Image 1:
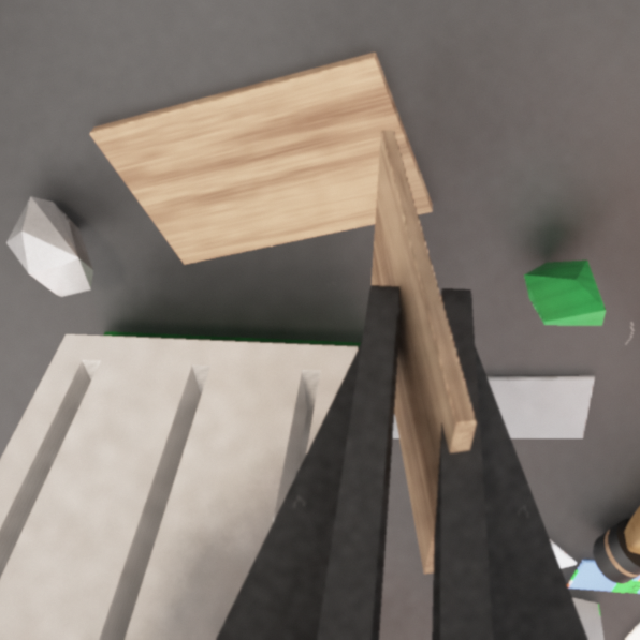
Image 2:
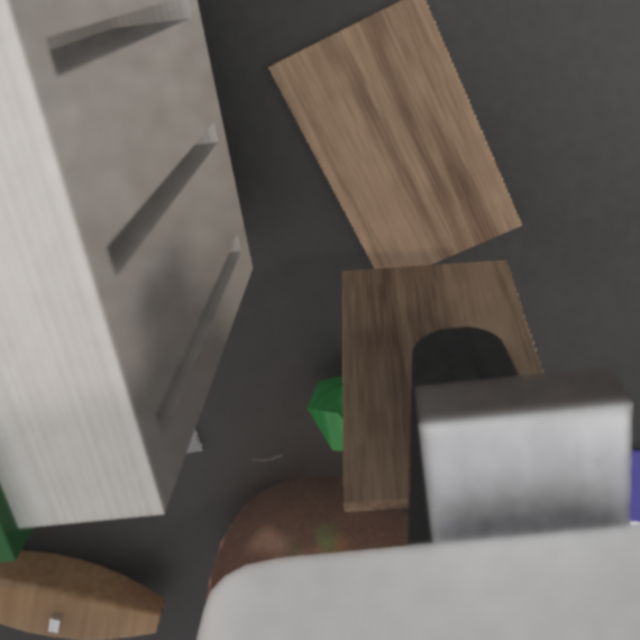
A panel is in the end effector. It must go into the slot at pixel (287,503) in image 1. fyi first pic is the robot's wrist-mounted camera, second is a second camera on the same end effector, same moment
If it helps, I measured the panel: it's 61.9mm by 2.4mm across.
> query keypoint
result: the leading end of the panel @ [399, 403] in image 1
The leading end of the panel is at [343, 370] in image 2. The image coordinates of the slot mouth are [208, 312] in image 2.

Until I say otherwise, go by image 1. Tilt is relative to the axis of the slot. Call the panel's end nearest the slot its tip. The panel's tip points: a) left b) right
a
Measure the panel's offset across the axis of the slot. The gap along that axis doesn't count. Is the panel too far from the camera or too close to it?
Too far from the camera, by 5 mm.
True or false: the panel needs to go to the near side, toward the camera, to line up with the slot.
True
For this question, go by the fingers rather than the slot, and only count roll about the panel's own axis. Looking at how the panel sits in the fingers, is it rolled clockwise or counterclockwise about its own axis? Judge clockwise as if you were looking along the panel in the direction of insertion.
Counterclockwise
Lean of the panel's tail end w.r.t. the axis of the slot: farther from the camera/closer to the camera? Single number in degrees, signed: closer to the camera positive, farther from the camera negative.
-1
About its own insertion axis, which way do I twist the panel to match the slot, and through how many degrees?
Clockwise, through 12 degrees.
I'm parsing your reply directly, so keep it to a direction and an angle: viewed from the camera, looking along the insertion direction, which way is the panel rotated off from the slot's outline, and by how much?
counterclockwise 12°
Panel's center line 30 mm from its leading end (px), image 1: [413, 286]
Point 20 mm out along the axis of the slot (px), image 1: [275, 446]
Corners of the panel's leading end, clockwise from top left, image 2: [342, 271], [342, 279], [344, 510], [343, 501]
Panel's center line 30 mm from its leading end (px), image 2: [493, 360]
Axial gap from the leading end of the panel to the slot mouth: 21 mm
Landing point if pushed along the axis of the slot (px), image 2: [240, 381]
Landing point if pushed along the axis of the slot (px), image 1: [398, 464]
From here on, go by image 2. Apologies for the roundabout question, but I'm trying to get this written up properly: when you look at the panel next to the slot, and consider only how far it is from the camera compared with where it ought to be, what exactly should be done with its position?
Move it closer to the camera
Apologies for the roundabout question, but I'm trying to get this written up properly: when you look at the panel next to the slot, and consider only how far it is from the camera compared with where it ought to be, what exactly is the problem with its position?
It's too far from the camera
